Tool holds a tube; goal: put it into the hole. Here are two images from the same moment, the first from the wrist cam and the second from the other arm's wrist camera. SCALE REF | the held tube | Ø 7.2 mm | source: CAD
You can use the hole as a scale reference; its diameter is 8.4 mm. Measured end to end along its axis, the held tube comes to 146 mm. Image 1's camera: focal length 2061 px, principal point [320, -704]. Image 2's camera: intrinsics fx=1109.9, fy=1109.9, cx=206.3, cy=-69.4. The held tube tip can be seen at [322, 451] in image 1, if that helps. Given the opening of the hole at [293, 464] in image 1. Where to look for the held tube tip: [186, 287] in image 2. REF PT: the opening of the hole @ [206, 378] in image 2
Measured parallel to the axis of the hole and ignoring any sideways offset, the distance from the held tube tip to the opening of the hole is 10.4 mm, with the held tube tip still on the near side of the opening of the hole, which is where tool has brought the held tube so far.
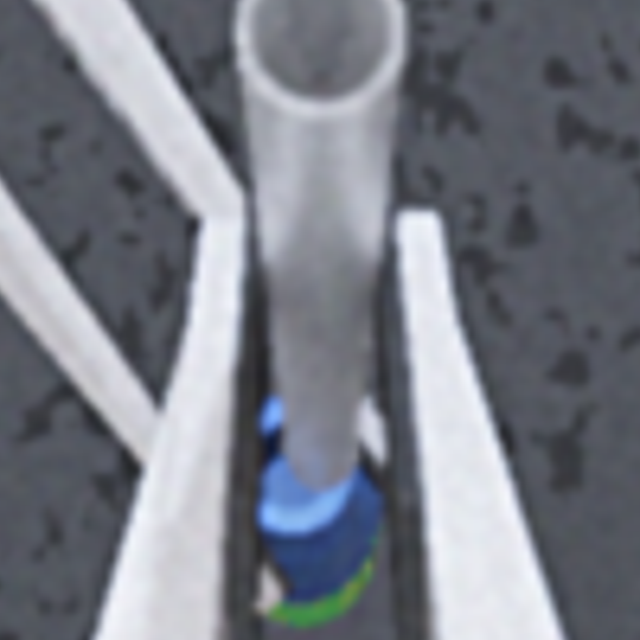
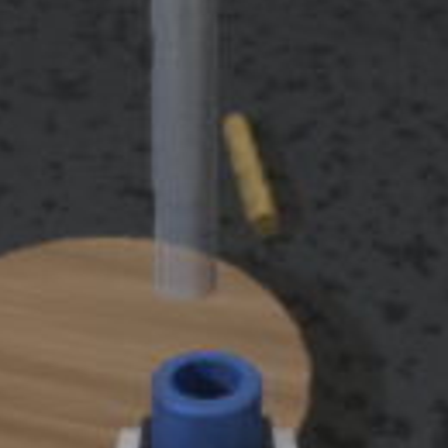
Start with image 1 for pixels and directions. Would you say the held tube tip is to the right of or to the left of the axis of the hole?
right
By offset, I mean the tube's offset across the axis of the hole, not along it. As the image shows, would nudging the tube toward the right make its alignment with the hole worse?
Yes
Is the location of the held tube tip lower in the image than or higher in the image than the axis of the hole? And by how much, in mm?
0 mm
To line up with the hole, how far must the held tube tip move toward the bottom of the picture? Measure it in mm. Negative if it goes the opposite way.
0
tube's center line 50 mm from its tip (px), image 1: [321, 374]
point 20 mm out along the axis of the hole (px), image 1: [290, 439]
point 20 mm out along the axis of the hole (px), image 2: [206, 215]
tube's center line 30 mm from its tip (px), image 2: [184, 36]
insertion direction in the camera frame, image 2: [0.00, 0.99, 0.17]
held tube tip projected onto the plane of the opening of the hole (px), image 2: [186, 369]
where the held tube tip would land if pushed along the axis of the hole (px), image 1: [322, 463]
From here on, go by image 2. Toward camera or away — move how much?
2 mm toward the camera.
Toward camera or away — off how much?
2 mm away from the camera.
